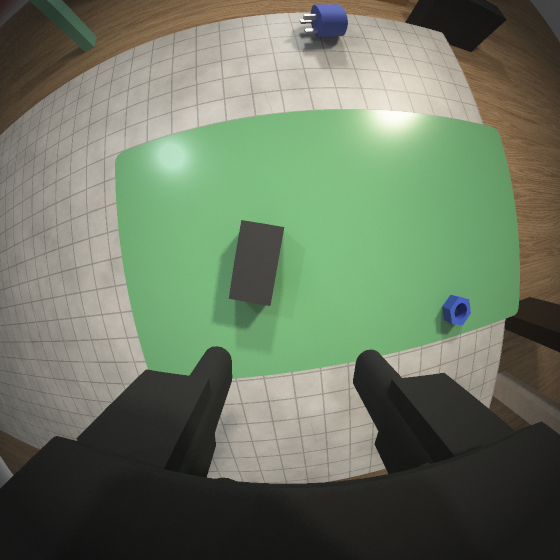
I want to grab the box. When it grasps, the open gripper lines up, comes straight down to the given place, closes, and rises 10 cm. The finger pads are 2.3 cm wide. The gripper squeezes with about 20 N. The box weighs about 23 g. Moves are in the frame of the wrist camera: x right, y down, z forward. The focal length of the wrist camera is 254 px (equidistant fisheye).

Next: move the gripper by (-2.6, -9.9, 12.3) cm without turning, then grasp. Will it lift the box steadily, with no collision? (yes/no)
yes

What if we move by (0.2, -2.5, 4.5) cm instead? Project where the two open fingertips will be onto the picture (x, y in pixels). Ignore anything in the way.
(247, 307) and (338, 310)

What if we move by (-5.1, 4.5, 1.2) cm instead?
(160, 420) and (255, 432)

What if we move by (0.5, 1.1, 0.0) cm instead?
(243, 387) and (360, 387)
